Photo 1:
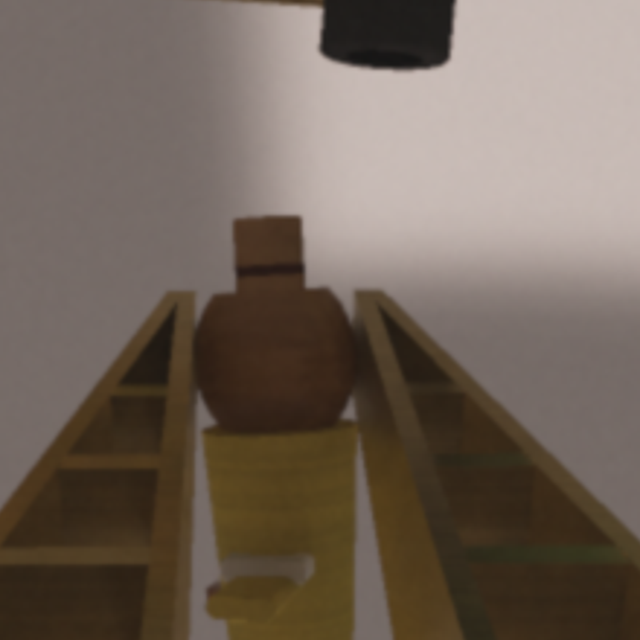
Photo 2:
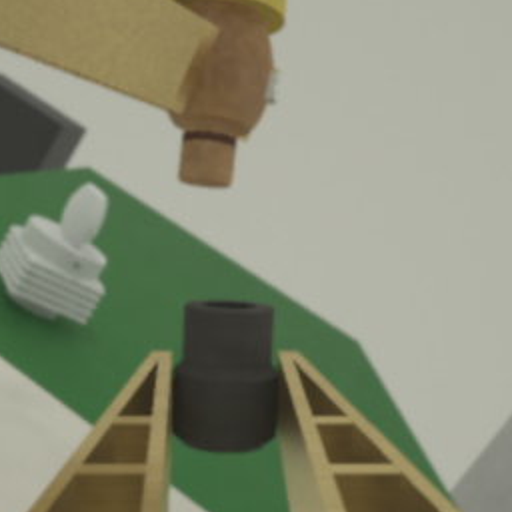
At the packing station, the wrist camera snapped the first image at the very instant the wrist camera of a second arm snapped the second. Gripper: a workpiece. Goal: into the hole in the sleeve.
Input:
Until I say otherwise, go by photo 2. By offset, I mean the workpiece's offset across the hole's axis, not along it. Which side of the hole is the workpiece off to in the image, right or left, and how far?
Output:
Left, 5 mm
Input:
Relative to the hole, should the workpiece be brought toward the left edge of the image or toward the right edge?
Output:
It should be brought toward the right edge.
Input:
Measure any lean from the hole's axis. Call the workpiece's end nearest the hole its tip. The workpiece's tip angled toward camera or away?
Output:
toward
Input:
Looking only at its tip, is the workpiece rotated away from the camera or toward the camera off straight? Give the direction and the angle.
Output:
Toward the camera, 8°
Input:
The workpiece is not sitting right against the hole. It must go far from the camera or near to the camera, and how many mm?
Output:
Far from the camera, by 11 mm.
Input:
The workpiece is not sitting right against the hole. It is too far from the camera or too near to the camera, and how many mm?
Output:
Too near to the camera, by 11 mm.
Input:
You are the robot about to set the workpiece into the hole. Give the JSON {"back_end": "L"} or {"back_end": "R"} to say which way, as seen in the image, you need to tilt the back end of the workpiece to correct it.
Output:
{"back_end": "L"}
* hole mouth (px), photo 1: (383, 58)
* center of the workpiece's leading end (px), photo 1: (267, 217)
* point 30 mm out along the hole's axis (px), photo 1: (359, 313)
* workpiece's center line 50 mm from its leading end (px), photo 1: (290, 635)
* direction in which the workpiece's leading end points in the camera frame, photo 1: [-0.06, -1.00, -0.03]
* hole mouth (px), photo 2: (229, 305)
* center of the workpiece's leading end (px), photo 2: (204, 183)
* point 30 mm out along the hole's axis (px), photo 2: (238, 121)
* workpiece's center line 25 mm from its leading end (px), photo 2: (223, 16)
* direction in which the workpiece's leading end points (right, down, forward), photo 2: [-0.11, 0.99, 0.07]
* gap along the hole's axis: 20 mm
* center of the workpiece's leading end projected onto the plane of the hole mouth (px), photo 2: (199, 311)
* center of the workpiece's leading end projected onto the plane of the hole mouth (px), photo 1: (282, 50)
